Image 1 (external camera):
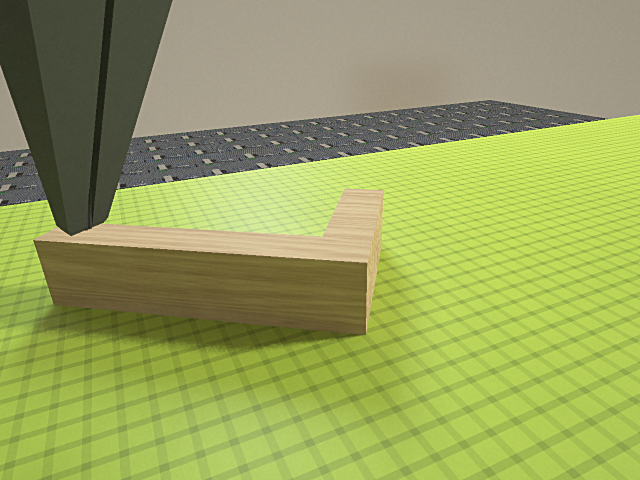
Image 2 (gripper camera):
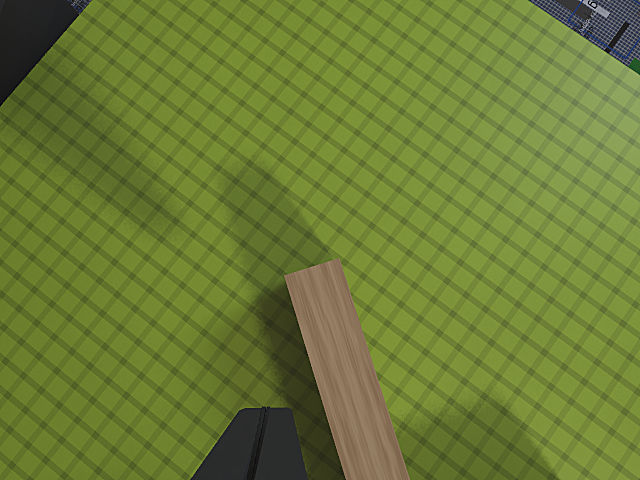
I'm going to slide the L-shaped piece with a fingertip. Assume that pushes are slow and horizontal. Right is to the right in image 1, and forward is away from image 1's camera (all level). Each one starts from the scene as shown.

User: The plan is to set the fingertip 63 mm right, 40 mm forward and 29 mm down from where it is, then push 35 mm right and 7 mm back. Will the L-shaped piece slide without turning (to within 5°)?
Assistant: No.

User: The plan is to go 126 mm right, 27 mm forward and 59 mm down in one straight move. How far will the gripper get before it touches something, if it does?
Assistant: About 33 mm

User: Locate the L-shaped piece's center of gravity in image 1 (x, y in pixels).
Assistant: (255, 262)

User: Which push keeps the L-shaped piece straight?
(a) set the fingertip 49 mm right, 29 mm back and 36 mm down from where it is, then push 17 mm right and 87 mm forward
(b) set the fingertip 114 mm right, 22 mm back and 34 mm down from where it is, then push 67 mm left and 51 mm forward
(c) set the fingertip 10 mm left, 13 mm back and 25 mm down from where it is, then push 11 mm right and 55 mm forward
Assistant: (b)

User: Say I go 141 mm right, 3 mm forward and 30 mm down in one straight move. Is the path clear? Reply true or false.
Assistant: false

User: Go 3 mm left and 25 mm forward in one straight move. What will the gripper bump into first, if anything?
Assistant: Nothing

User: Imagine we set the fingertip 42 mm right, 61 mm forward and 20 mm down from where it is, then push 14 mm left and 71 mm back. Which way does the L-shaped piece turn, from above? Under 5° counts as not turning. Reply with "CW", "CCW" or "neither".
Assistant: CCW

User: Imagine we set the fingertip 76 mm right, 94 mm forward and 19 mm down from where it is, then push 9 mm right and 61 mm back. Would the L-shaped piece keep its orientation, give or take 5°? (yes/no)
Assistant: no

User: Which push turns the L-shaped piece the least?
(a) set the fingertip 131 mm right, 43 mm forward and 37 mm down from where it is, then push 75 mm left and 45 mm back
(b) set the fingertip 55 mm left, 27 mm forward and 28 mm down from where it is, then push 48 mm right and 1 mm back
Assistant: (b)

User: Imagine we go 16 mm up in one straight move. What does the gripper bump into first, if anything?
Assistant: Nothing
